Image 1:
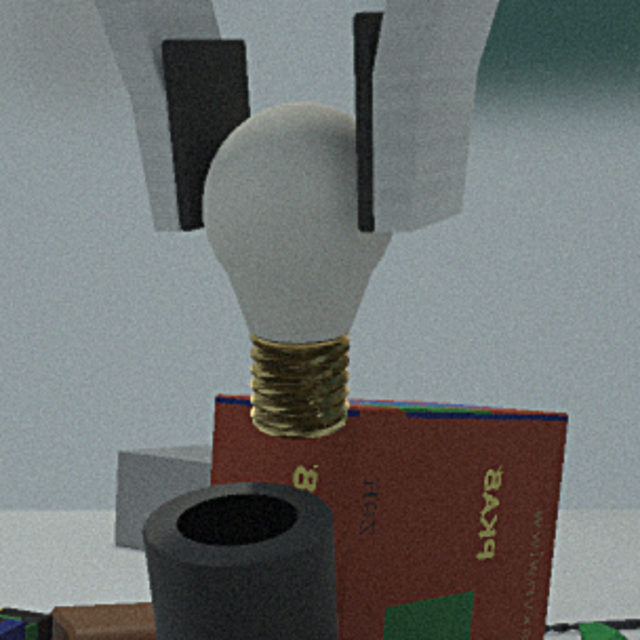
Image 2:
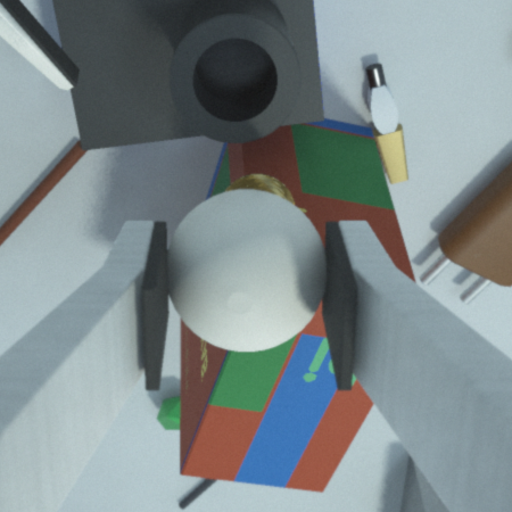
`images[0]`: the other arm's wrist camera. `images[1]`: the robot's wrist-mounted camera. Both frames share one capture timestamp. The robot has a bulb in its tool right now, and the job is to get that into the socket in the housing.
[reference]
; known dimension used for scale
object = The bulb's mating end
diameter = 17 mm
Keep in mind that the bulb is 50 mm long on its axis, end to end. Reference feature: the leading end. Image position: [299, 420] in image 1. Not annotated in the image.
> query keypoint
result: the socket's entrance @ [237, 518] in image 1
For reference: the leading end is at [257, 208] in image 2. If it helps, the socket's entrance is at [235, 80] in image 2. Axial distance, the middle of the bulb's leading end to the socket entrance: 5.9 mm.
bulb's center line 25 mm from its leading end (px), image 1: [299, 276]
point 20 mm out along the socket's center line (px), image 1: [225, 390]
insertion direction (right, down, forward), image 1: [0.08, 0.91, 0.40]
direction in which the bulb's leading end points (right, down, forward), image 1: [0.04, 0.87, 0.49]
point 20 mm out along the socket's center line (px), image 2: [236, 104]
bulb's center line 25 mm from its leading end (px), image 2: [250, 249]
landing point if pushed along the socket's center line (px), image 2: [256, 199]
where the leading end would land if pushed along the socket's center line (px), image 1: [301, 452]
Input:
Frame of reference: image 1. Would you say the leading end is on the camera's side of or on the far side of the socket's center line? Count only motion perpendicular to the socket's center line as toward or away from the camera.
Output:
far side
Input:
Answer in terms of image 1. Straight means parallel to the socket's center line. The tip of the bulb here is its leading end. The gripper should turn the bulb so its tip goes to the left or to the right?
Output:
So the tip goes to the right.
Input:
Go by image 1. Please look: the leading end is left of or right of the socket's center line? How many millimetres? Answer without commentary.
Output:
11.1 mm right
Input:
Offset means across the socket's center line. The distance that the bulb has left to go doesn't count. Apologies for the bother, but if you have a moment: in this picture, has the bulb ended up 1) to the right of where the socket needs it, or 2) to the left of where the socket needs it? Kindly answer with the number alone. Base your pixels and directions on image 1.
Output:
1
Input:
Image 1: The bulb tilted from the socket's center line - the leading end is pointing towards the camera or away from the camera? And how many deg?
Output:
5° away
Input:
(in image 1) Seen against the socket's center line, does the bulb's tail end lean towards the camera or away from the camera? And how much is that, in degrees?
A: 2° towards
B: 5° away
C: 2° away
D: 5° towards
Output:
D
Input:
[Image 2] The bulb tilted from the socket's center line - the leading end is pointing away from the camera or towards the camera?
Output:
away
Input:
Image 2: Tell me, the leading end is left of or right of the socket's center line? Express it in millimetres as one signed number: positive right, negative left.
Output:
+3.0
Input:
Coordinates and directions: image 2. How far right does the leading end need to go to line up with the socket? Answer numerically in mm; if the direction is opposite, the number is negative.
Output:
-3.0
